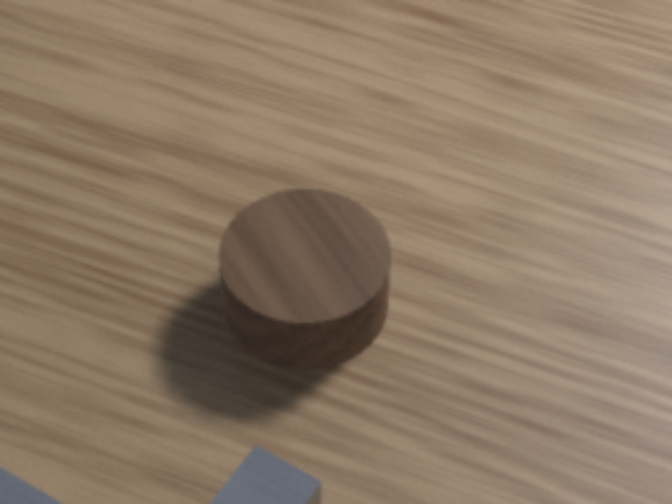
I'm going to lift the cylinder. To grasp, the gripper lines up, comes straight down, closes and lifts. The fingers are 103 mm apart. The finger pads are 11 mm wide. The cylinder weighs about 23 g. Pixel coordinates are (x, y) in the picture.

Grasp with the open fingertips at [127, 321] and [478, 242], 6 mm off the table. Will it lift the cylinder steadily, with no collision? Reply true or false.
true
